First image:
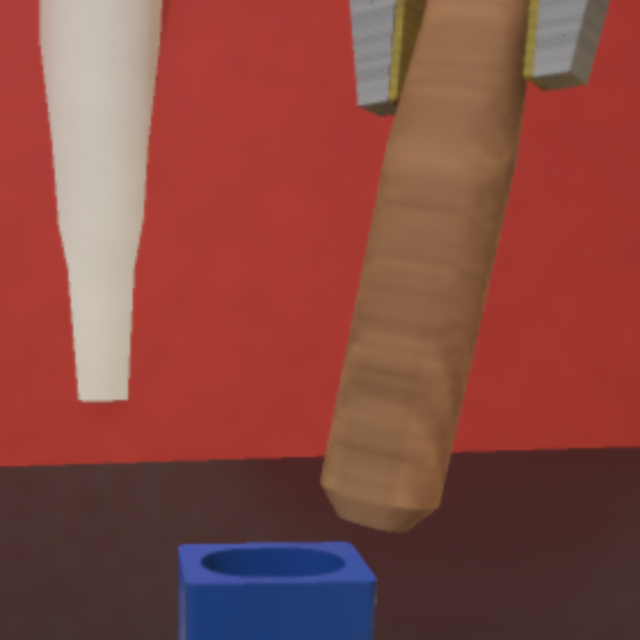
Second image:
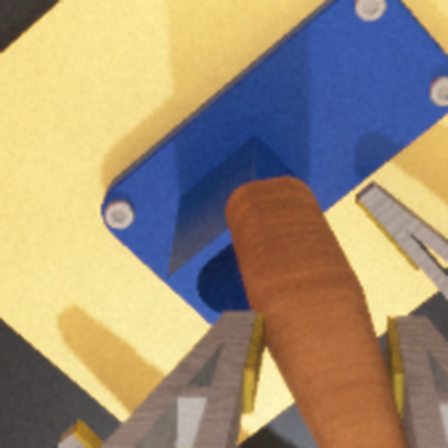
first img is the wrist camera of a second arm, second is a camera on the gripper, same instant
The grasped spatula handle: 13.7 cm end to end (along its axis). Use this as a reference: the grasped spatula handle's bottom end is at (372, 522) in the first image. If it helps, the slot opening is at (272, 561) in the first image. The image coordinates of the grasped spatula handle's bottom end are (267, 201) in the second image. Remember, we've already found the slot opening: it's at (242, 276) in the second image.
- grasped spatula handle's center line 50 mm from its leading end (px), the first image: (453, 139)
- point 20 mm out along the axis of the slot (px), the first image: (275, 408)
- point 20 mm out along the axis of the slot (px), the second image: (241, 331)
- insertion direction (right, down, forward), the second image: [-0.09, -0.34, 0.93]
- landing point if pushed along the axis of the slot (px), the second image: (267, 195)
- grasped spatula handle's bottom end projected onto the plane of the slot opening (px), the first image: (371, 541)
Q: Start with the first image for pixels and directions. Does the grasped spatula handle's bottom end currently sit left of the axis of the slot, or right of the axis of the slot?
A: right
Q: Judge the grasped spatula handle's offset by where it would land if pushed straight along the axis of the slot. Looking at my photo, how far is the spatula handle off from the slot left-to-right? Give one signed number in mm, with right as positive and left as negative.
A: +13.0 mm
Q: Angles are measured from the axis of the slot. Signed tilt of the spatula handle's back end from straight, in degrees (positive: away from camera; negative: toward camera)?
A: +1.8°
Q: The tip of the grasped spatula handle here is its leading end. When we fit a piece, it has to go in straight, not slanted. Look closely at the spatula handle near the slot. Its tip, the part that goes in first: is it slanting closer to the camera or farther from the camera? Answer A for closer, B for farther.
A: A
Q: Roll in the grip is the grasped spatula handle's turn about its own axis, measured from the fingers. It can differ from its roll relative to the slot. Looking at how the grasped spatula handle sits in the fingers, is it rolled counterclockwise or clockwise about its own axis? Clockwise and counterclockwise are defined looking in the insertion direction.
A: counterclockwise
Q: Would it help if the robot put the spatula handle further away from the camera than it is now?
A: No
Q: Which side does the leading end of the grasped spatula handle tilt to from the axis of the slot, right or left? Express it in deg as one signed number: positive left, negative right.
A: 9.1
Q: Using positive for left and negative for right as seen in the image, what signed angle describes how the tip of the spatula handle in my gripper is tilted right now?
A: 9.1°
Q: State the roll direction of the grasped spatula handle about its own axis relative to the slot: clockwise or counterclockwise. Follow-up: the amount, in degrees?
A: clockwise, 34.9°
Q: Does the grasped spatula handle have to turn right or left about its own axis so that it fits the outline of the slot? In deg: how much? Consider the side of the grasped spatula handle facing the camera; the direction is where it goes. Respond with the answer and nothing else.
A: right, 34.9°
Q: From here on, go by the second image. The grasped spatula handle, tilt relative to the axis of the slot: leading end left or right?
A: left
